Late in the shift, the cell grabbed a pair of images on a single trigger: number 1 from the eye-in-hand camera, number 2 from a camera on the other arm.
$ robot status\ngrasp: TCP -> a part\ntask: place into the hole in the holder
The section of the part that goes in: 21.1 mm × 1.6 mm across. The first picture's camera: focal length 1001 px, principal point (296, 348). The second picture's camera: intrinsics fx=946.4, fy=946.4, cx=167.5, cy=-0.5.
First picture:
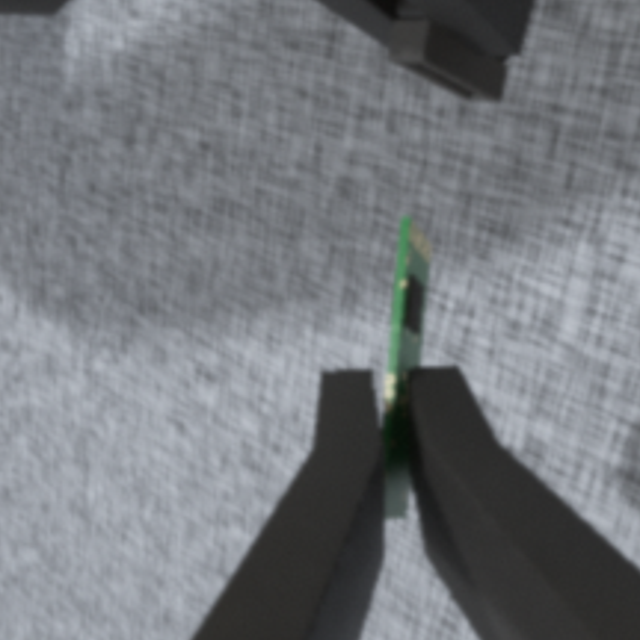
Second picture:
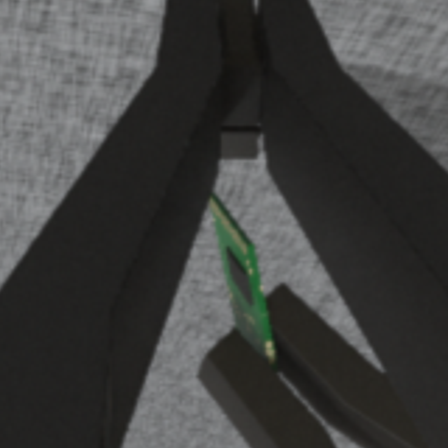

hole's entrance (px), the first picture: (446, 82)
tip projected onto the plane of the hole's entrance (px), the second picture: (234, 115)
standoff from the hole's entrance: 28 mm
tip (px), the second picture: (229, 216)
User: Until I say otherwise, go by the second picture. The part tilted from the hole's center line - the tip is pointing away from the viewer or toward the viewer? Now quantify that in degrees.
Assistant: 3° away
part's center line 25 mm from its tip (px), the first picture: (405, 363)
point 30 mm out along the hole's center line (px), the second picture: (228, 223)
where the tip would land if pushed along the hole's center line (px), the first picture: (447, 82)
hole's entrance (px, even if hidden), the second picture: (232, 115)
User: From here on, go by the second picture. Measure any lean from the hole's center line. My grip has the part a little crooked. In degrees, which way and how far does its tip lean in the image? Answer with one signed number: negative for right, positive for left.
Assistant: 11°
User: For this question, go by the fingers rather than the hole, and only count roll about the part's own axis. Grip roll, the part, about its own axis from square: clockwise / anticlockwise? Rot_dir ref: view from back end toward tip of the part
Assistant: anticlockwise
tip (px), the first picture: (417, 231)
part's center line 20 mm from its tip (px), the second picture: (243, 284)
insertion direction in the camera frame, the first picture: [0.19, -0.98, -0.06]
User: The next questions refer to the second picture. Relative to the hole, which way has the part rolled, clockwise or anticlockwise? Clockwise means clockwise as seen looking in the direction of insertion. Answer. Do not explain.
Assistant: clockwise
